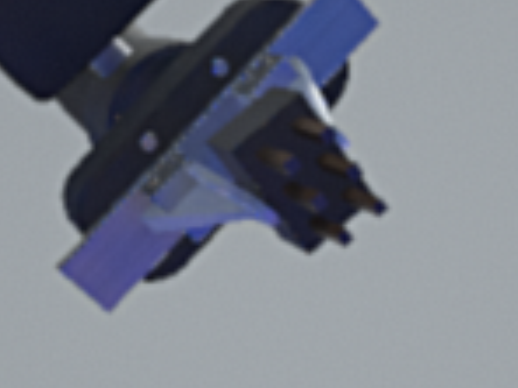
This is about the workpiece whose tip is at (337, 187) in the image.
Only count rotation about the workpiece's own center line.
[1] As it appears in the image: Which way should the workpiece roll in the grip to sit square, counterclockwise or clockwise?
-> Counterclockwise
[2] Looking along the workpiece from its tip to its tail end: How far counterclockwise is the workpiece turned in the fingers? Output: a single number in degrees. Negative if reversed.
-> -7
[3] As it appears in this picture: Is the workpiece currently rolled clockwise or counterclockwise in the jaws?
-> Clockwise
